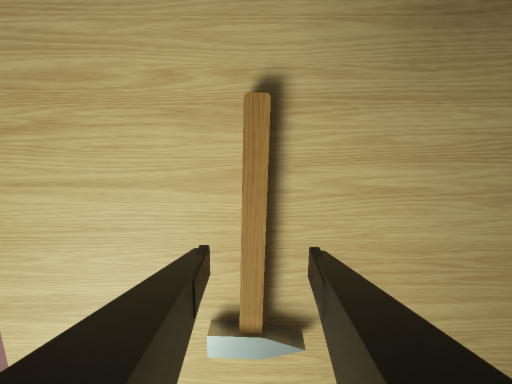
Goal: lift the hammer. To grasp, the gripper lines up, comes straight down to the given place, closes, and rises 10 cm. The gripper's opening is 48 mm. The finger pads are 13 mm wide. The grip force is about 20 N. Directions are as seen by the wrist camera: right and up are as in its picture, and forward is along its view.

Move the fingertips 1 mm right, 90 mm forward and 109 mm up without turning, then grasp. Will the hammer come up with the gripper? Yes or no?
No

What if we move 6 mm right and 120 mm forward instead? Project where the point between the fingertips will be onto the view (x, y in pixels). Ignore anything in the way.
[264, 229]

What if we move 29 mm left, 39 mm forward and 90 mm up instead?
[212, 101]
